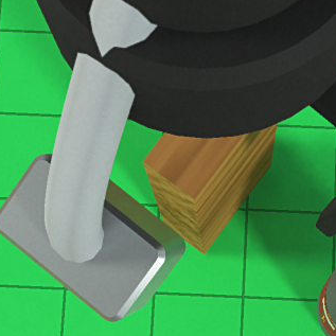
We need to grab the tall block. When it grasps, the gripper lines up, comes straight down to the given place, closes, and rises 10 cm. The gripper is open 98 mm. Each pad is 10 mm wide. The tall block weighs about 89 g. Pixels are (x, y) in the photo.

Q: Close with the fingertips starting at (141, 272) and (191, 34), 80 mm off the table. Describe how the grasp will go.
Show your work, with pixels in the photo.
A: Way in: clear.
The fingers overlap it by 46 mm from their tips.
They meet a corner or a slope.
That's too steep for friction to hold.
Answer: It slips out as the fingers close.
